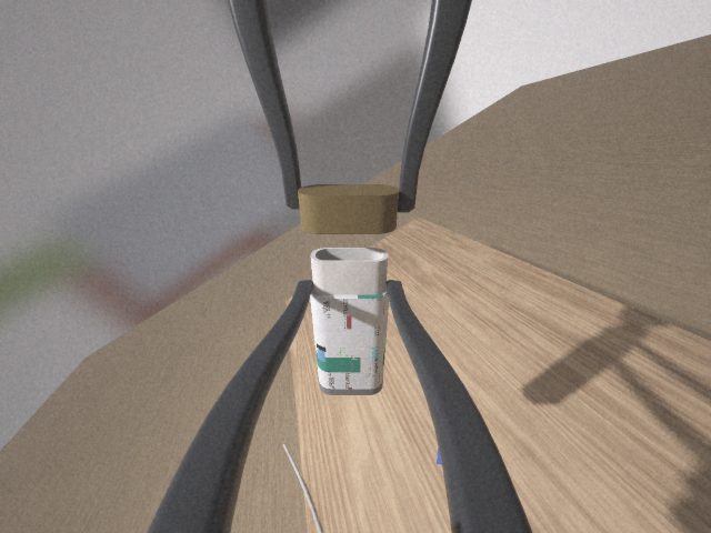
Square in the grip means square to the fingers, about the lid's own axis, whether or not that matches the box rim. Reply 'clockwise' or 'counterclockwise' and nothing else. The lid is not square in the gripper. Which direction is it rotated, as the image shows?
counterclockwise
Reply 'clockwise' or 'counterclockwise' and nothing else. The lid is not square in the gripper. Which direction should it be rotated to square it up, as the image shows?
clockwise
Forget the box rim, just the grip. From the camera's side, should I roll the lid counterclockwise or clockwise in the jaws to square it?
clockwise
